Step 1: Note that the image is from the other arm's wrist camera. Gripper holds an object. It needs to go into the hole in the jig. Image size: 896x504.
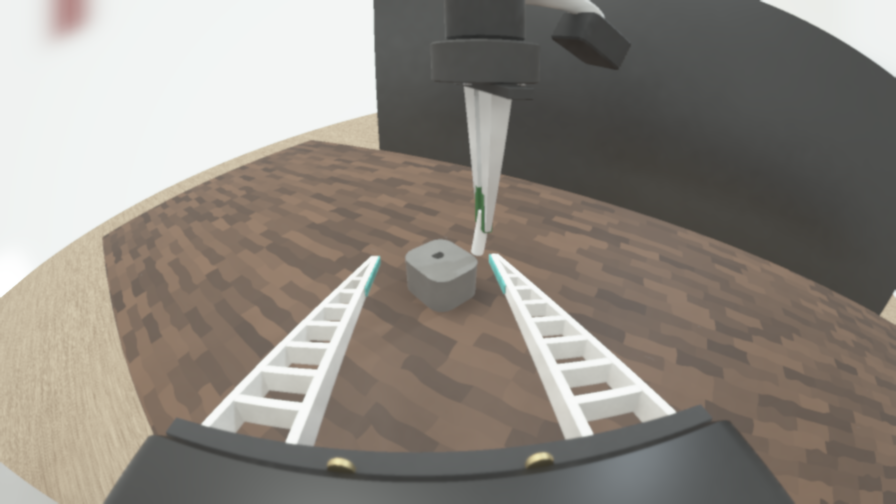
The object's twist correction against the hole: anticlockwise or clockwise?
The twist correction is anticlockwise.
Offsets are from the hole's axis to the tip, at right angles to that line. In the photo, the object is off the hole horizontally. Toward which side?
The right side
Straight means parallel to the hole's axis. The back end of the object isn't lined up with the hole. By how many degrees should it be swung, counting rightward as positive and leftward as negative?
-6°
